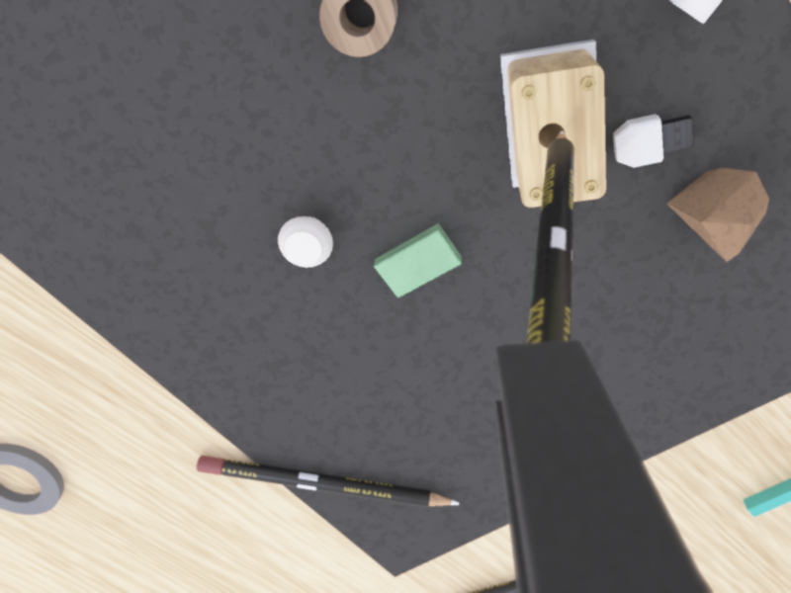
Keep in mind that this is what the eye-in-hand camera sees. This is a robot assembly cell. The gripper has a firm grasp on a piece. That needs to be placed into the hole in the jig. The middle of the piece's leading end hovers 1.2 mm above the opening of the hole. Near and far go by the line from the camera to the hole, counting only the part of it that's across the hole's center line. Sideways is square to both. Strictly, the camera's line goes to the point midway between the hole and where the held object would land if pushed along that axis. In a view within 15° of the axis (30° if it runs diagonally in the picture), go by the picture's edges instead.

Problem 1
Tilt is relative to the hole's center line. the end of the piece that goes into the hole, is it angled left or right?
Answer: right

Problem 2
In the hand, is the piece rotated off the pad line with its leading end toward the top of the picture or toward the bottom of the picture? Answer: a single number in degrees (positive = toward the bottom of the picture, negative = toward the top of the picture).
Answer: -2

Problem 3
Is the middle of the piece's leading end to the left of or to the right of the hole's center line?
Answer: Right

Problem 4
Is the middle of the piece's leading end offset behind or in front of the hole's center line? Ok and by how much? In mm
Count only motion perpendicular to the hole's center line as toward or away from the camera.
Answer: In front, 0.1 mm
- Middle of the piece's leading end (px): (562, 132)
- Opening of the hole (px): (551, 136)
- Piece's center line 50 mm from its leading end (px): (558, 193)
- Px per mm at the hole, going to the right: 2.9
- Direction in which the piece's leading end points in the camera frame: [0.22, -0.55, 0.80]
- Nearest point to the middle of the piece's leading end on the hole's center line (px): (552, 137)
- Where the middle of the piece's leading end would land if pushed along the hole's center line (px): (561, 131)
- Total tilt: 9 deg
